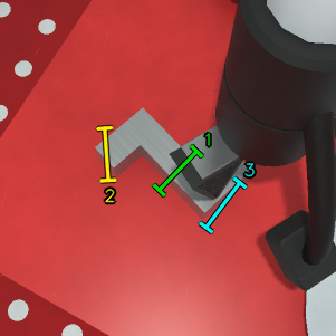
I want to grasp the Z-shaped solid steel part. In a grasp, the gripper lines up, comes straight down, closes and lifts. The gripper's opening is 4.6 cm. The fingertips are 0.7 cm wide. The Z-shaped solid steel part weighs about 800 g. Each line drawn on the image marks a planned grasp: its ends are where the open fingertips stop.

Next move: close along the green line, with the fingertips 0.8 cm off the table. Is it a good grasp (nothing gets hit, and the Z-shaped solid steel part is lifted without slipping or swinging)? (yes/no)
yes
